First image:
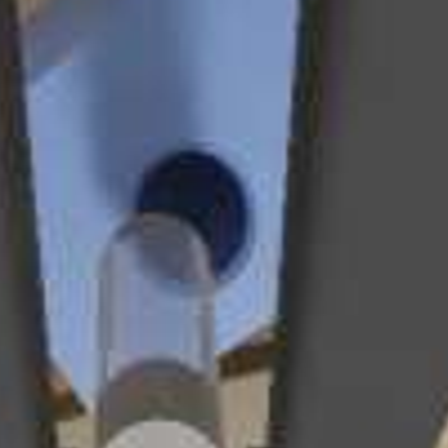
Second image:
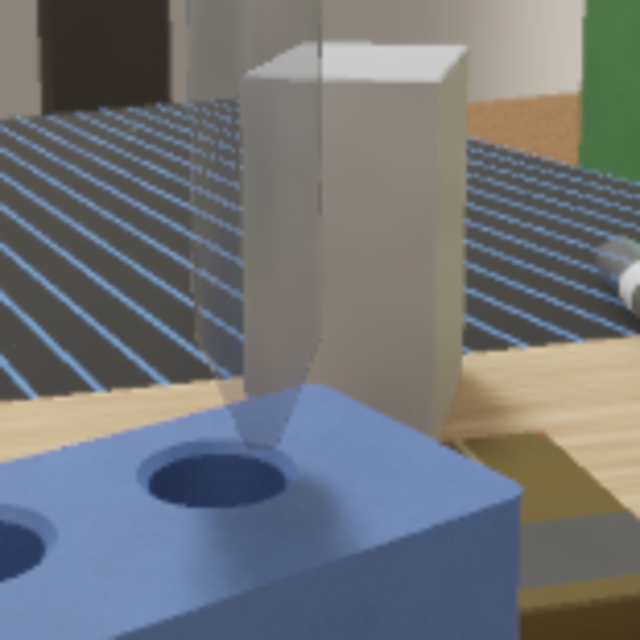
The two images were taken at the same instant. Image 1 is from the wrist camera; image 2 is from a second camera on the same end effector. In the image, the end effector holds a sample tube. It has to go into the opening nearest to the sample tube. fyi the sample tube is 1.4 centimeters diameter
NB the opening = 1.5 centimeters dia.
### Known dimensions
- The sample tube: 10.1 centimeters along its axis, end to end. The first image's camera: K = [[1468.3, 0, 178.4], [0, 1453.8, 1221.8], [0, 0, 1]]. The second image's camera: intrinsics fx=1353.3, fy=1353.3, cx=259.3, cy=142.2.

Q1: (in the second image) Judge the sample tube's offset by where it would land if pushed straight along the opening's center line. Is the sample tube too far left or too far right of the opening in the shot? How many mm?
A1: Right, 4.9 mm

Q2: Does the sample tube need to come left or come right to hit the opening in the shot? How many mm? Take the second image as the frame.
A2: Left, 4.9 mm

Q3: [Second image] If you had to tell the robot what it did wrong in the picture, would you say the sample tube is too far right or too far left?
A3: I'd say it's too far right.

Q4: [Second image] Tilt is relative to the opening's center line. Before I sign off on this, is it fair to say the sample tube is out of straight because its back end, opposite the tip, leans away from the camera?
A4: Yes

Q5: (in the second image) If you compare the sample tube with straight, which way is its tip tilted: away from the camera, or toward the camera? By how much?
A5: Toward the camera, 5 degrees

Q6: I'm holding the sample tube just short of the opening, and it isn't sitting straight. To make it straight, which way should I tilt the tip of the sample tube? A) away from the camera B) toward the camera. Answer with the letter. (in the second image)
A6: A
